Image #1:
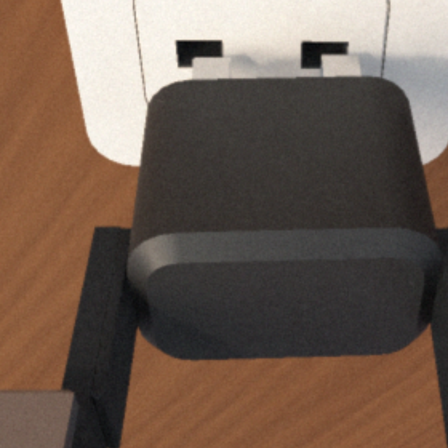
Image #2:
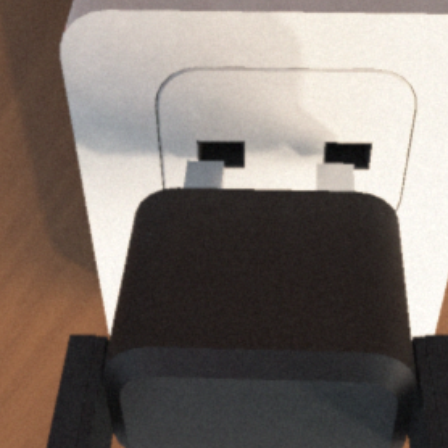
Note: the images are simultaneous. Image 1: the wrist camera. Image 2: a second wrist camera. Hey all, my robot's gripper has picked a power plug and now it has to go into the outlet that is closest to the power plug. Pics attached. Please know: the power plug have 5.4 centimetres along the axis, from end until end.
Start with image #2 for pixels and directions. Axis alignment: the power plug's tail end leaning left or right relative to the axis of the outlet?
Left
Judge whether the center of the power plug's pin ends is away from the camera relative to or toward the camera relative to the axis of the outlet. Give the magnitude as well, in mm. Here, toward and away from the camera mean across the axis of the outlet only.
0 mm
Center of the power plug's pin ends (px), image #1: (275, 64)
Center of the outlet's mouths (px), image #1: (262, 54)
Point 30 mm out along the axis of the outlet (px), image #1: (257, 170)
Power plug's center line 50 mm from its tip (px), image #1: (284, 289)
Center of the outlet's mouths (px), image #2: (284, 155)
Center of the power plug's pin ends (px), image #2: (270, 169)
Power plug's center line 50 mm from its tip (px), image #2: (259, 405)
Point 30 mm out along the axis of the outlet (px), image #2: (287, 278)
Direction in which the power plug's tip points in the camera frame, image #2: [0.03, -0.73, 0.68]
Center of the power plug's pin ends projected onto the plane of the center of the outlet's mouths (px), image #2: (270, 157)
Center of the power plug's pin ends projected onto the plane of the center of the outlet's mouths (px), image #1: (276, 52)
